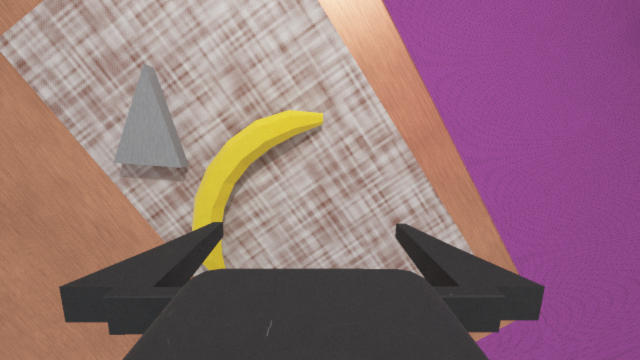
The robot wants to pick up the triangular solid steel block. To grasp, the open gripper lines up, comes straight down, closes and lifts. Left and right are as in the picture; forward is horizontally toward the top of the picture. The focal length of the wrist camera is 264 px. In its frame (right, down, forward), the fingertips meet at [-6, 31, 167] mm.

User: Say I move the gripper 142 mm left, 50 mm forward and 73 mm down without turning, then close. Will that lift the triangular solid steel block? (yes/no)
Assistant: yes

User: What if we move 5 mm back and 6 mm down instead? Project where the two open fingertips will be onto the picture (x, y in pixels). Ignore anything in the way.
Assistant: [226, 232] and [392, 233]

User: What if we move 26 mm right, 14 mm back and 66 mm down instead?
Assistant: [278, 216] and [400, 217]

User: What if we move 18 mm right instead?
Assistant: [252, 228] and [423, 229]

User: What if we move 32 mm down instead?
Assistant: [237, 213] and [382, 214]

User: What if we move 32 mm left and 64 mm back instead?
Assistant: [181, 320] and [344, 319]

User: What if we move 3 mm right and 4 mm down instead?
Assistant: [229, 226] and [398, 227]
